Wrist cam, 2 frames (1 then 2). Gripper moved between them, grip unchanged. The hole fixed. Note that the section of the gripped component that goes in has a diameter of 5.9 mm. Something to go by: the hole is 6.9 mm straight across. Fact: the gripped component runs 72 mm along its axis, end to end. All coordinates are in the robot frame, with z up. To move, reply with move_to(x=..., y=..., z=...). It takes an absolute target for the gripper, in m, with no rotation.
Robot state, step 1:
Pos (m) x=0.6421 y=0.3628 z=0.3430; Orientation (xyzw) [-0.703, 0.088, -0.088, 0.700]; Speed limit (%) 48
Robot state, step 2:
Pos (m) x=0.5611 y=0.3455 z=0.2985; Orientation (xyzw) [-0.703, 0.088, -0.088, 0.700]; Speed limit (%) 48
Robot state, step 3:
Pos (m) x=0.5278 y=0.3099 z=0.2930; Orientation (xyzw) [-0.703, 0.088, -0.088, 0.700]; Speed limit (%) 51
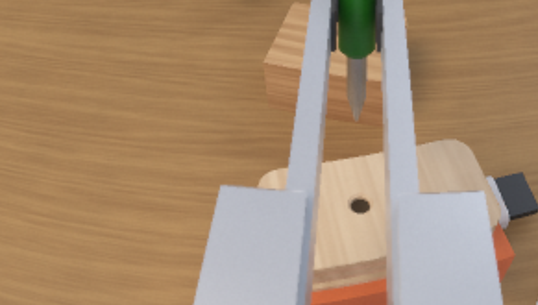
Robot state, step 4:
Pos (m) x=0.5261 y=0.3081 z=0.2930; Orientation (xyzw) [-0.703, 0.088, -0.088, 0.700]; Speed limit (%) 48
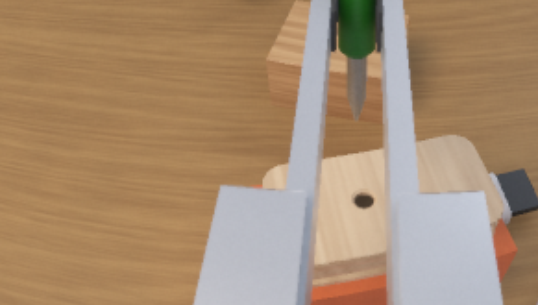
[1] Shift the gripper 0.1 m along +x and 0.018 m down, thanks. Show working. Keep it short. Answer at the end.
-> Now at x=0.5261 y=0.3081 z=0.2930
Move by x=0.1000 y=0.0000 z=-0.0180
x: 0.5261 + 0.1000 = 0.6261
y: 0.3081 + 0.0000 = 0.3081
z: 0.2930 - 0.0180 = 0.2750
Answer: move_to(x=0.6261, y=0.3081, z=0.2750)

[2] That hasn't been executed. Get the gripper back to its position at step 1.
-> move_to(x=0.6421, y=0.3628, z=0.3430)

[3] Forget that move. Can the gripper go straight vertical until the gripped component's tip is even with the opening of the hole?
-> move_to(x=0.5261, y=0.3081, z=0.2612)
